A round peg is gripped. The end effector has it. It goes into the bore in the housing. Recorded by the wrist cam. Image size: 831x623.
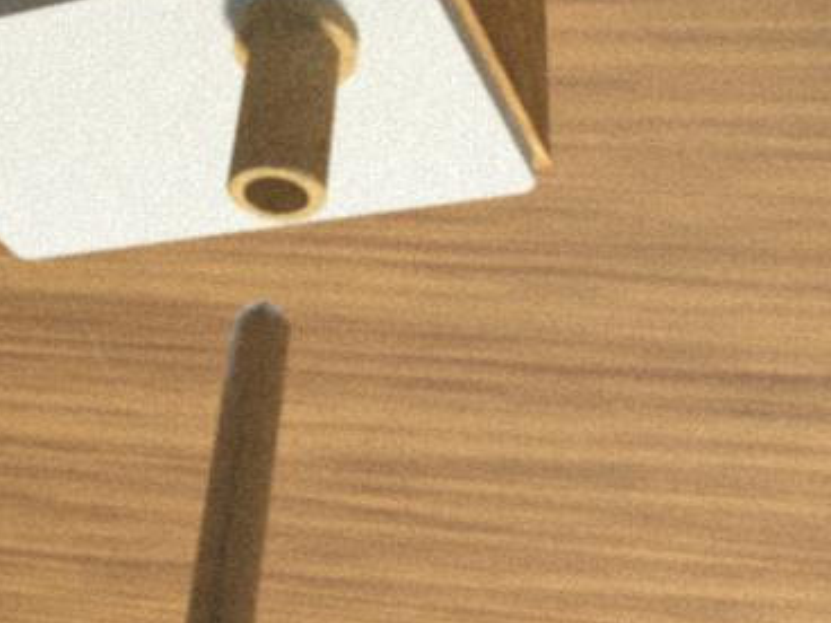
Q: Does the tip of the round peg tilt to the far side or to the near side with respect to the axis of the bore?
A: far side
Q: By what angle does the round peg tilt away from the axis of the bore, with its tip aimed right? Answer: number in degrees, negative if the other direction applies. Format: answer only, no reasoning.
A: 0
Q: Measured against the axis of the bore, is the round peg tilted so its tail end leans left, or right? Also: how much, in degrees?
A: 0°
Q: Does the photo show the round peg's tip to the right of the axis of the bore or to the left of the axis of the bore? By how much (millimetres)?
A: 0.4 mm right
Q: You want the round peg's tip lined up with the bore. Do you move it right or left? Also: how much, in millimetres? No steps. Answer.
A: 0.4 mm left
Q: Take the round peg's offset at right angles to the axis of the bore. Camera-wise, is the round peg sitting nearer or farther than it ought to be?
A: nearer
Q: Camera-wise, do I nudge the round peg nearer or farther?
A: farther
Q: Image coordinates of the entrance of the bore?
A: (275, 195)
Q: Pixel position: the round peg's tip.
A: (264, 306)
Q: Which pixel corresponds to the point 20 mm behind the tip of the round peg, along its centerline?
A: (237, 501)
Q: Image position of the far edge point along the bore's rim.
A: (273, 214)
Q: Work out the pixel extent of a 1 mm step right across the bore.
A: 9.2
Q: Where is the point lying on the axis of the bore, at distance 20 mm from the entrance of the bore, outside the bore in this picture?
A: (253, 366)
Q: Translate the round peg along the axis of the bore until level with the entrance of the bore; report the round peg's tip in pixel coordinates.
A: (280, 188)
